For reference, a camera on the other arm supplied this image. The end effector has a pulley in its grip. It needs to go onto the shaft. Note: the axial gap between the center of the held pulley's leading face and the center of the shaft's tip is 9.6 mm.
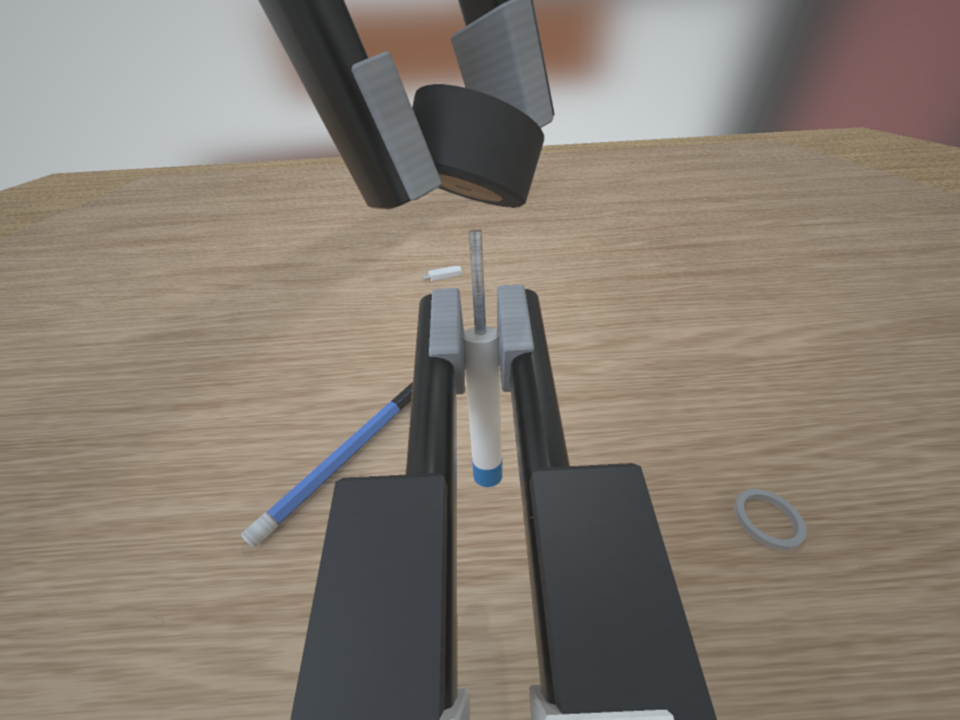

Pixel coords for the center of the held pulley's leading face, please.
(463, 188)
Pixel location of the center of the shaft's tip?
(475, 230)
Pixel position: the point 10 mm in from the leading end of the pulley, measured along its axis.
(474, 144)
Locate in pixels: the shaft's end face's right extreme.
(482, 230)
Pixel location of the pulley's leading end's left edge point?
(401, 168)
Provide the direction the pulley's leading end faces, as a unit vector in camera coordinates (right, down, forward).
[-0.27, 0.93, 0.26]
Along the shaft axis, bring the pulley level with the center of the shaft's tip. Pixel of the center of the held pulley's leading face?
(466, 228)
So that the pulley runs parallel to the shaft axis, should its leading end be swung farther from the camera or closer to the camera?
farther
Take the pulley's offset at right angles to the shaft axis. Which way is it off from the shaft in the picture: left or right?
Left
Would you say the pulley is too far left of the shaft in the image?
Yes
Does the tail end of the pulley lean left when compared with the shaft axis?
no
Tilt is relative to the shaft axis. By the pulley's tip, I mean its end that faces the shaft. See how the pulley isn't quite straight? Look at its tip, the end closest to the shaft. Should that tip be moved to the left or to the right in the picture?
Right
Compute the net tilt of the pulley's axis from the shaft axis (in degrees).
23.7°
